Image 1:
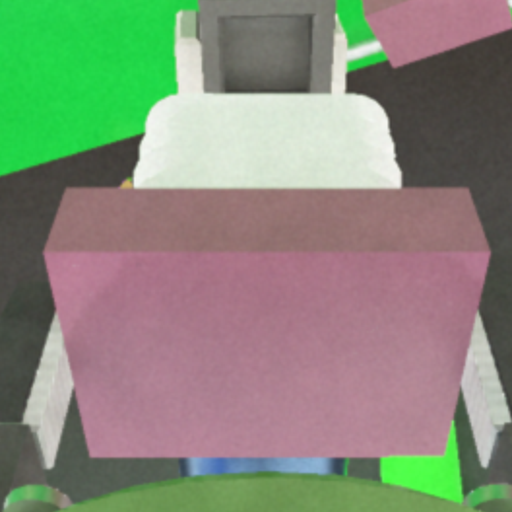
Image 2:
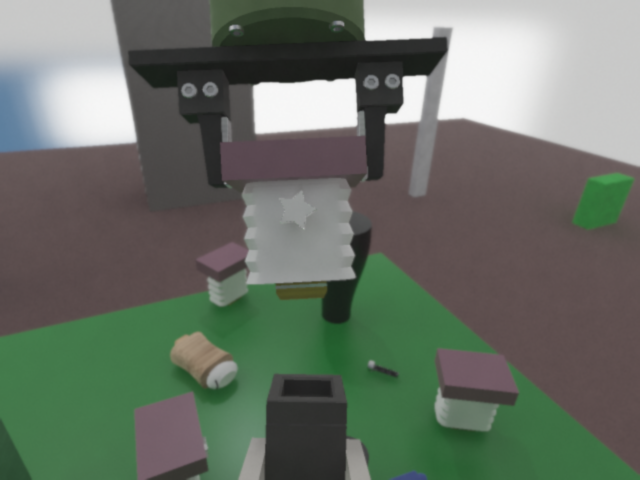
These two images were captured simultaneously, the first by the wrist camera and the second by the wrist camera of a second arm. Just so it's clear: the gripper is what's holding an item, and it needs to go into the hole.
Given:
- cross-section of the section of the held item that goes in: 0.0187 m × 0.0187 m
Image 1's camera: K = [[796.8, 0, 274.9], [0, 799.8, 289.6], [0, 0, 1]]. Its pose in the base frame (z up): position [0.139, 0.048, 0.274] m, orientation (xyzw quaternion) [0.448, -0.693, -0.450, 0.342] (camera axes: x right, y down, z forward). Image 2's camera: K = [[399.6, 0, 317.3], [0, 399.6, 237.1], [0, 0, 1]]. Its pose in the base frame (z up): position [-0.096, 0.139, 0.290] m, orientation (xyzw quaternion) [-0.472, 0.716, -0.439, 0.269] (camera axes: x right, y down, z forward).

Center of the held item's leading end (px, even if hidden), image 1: (267, 140)
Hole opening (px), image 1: (268, 63)
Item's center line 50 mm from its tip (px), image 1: (267, 328)
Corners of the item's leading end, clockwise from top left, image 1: (221, 100), (313, 100), (309, 178), (225, 178)
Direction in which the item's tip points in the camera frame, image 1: [-0.01, -0.64, 0.76]
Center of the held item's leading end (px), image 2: (302, 296)
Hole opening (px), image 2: (307, 386)
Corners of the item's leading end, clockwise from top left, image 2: (283, 294), (322, 292), (323, 297), (280, 300)
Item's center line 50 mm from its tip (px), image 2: (295, 168)
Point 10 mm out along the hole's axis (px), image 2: (307, 360)
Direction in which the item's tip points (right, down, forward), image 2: [0.05, 1.00, -0.01]
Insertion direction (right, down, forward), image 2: [-0.02, 1.00, -0.01]
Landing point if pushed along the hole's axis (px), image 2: (300, 385)
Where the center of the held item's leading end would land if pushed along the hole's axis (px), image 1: (255, 59)
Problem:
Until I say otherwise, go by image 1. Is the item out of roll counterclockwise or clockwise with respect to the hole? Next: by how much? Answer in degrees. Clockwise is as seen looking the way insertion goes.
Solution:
0°
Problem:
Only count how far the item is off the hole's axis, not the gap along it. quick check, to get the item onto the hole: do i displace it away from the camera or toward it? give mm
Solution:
away from the camera, 1.4 mm
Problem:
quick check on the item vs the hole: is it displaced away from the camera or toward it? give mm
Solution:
toward the camera, 1.4 mm
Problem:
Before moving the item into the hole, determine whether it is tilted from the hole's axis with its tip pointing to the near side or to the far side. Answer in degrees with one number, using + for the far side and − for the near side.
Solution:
1
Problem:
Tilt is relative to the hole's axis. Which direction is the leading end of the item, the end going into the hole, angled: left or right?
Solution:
right
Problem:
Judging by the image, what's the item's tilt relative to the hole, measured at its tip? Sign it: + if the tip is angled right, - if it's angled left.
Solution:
4°
